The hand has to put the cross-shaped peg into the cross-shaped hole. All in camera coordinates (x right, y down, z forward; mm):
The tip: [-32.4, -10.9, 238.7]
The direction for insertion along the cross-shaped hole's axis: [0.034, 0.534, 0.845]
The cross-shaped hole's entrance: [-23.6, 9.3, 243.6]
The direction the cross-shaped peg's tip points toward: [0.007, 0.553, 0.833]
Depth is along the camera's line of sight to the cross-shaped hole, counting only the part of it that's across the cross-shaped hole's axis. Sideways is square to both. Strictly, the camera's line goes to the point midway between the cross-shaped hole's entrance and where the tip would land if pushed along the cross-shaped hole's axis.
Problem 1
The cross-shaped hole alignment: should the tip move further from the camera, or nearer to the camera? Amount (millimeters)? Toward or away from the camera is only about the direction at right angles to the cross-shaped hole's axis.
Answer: 16.1 mm nearer
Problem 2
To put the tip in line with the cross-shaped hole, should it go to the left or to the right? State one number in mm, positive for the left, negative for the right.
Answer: -4.3
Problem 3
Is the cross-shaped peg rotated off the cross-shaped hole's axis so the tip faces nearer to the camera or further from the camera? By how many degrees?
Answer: 1 deg nearer
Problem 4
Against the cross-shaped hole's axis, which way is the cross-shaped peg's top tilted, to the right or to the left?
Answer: Right
